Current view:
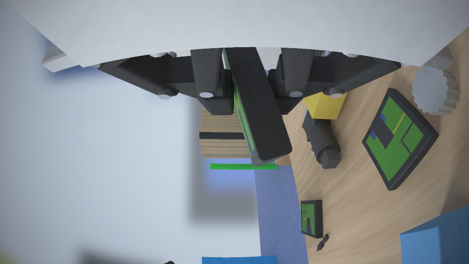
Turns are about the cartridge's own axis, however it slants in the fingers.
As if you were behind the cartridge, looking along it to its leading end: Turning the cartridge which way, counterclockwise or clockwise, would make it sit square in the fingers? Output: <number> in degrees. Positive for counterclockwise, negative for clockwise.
-16

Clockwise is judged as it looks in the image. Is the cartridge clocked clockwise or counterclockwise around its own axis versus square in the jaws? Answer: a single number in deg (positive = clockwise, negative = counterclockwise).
-16

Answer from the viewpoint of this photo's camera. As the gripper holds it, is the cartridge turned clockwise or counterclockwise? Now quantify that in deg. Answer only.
16° counterclockwise

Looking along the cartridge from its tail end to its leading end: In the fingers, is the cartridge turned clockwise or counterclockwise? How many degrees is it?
16° counterclockwise

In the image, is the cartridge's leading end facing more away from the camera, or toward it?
away
